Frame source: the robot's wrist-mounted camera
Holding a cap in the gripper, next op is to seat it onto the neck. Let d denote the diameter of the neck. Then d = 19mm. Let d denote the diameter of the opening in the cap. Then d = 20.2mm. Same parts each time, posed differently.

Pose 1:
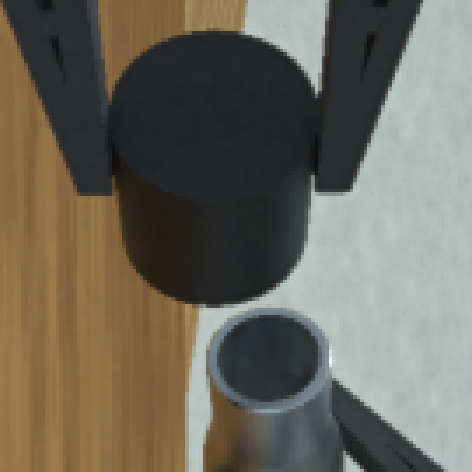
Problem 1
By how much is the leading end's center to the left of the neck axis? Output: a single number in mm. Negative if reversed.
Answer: 6.1
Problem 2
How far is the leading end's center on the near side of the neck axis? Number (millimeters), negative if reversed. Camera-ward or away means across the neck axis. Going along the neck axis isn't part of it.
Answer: 0.0
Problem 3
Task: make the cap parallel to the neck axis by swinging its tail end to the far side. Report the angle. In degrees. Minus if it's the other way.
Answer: 4
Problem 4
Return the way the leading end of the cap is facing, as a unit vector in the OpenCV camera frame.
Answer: [0.01, 0.37, 0.93]

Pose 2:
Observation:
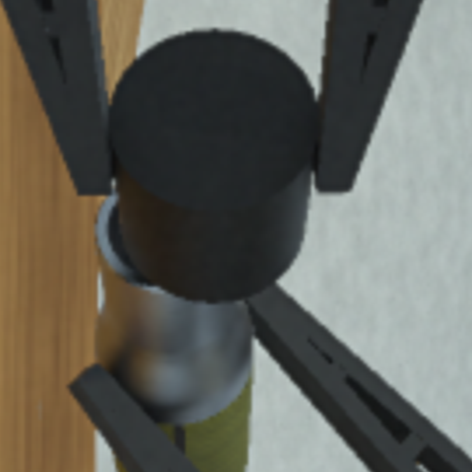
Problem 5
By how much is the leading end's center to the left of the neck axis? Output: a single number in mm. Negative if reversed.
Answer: -6.0
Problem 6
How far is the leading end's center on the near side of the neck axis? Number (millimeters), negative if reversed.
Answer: 0.3
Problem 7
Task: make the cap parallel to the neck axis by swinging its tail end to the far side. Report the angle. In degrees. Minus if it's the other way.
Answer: 3
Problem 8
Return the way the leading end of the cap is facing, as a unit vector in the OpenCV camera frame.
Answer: [0.00, 0.29, 0.96]

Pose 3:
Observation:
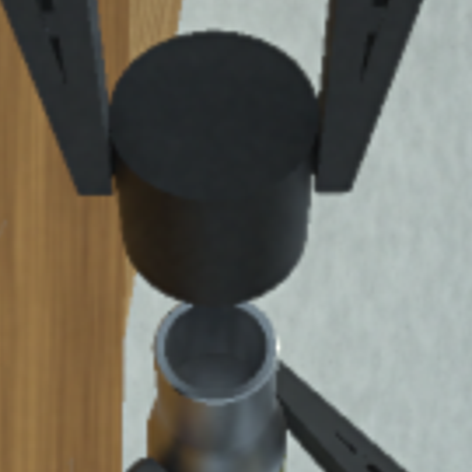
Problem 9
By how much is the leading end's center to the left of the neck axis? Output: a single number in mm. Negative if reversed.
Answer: 0.0
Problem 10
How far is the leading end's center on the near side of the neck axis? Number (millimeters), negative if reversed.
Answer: 0.0
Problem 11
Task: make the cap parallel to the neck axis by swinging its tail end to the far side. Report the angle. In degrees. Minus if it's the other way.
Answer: 0
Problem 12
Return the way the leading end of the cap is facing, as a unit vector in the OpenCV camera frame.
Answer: [0.01, 0.37, 0.93]

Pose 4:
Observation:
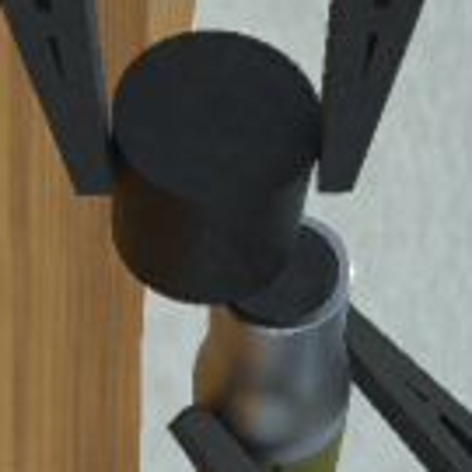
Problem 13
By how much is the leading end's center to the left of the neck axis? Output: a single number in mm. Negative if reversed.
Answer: 10.0
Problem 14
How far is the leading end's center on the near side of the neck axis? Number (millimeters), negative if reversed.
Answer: -3.5
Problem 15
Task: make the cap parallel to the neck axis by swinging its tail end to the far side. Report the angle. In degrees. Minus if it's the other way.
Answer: 1
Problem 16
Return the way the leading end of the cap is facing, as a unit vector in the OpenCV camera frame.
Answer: [-0.08, 0.34, 0.94]

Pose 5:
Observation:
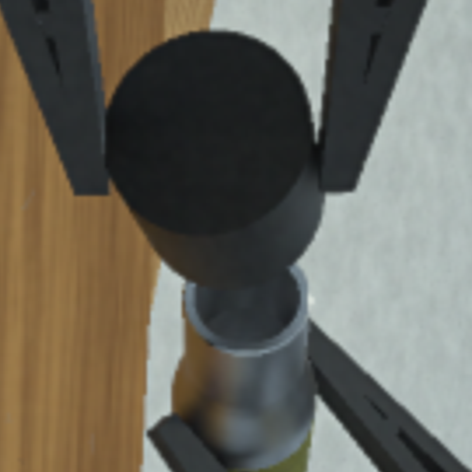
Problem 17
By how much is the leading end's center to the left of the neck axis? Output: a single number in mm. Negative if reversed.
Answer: 2.3
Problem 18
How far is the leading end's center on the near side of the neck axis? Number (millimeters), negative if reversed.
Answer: -0.1
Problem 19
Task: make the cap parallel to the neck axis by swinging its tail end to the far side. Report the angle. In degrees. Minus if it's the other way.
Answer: 17
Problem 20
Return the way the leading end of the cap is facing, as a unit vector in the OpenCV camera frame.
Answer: [0.15, 0.08, 0.99]

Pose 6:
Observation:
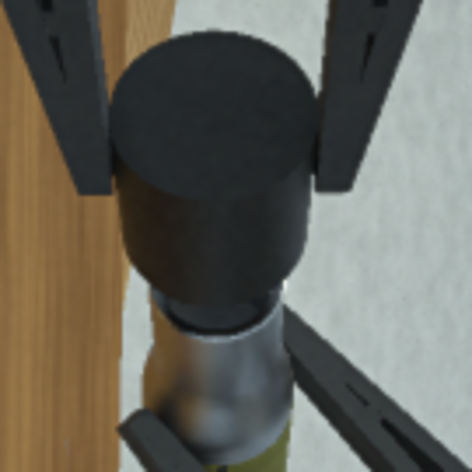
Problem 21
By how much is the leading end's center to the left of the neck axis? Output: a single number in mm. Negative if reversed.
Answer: 0.2
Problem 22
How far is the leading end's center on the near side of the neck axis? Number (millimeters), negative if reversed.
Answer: 0.0
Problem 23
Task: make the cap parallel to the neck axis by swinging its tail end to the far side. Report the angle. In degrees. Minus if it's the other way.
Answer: 0
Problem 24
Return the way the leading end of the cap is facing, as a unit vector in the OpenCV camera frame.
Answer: [0.01, 0.37, 0.93]

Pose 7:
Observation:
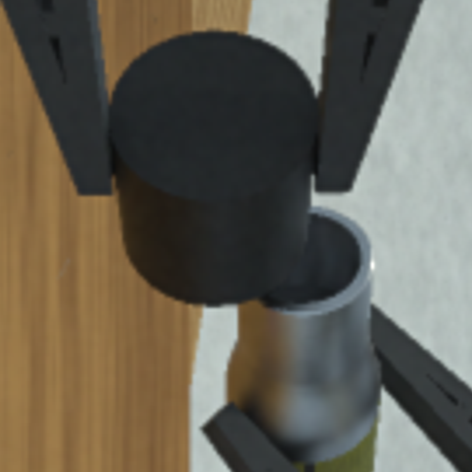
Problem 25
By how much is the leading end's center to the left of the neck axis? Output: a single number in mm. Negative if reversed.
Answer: 11.6
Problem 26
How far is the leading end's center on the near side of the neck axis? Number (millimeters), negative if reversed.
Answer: 2.0
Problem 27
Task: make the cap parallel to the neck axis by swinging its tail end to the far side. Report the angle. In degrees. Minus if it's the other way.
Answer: 6
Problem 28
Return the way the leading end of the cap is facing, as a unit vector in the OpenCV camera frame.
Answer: [0.01, 0.37, 0.93]

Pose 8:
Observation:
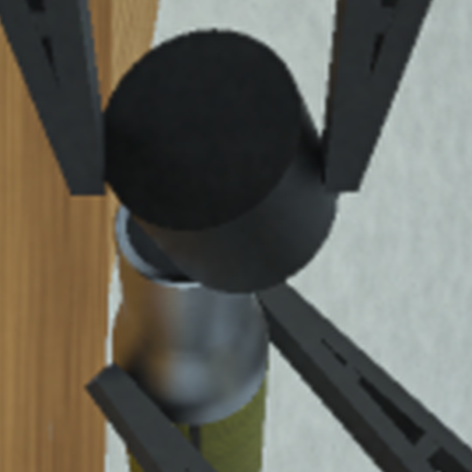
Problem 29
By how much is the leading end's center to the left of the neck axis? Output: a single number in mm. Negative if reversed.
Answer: -8.2
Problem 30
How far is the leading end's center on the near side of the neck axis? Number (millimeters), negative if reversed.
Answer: 0.3
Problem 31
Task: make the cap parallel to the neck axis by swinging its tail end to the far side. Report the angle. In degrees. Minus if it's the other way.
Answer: 13
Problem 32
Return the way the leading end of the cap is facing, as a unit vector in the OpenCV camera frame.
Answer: [0.28, 0.14, 0.95]
